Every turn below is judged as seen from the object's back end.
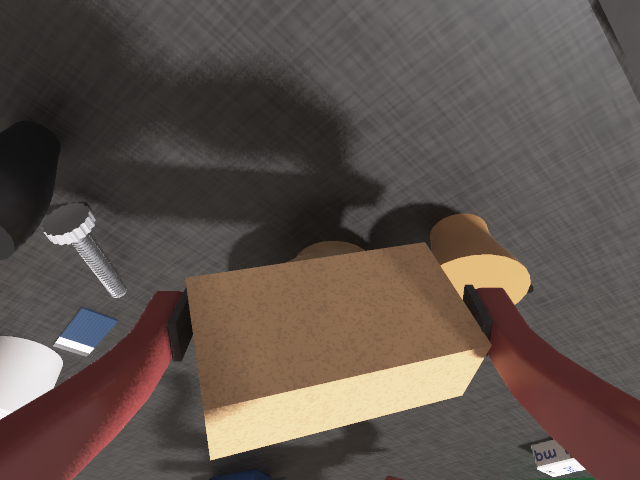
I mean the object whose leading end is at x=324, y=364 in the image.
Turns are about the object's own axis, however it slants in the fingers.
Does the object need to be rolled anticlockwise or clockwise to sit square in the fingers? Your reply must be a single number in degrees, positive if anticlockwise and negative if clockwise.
-17.3
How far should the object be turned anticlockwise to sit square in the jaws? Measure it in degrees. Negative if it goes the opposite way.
-17.3
